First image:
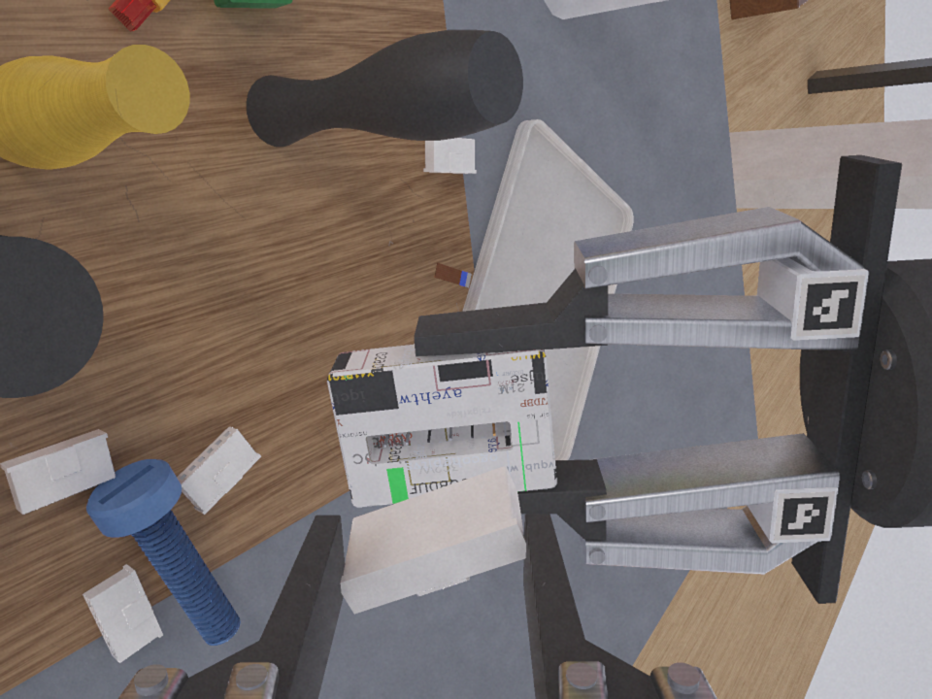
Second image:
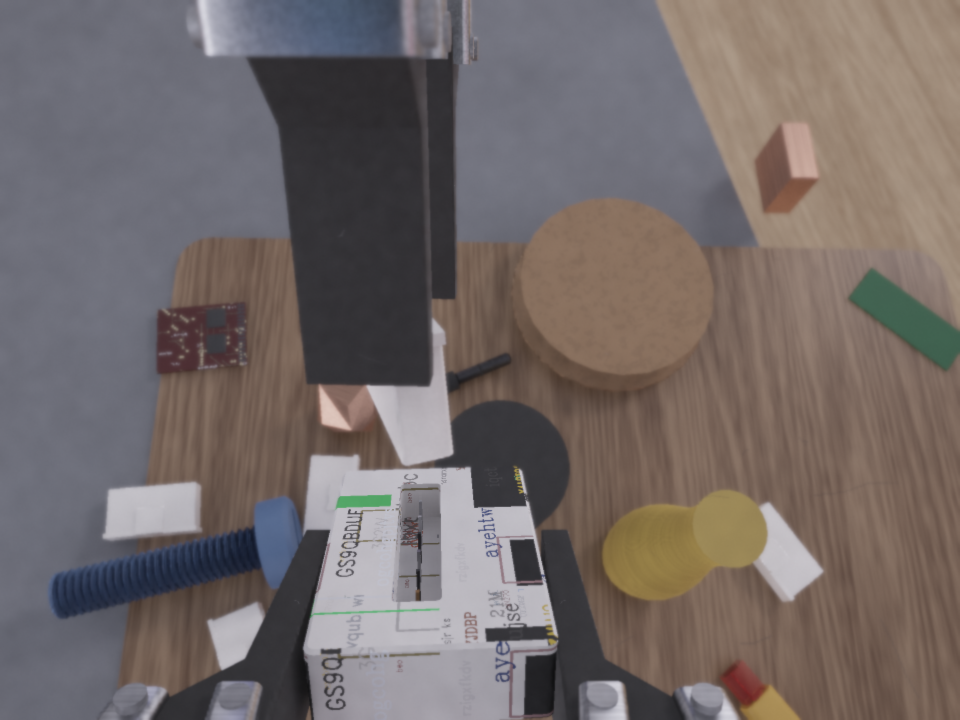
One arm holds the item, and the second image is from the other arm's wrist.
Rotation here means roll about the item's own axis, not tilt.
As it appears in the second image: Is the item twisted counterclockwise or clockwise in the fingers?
counterclockwise
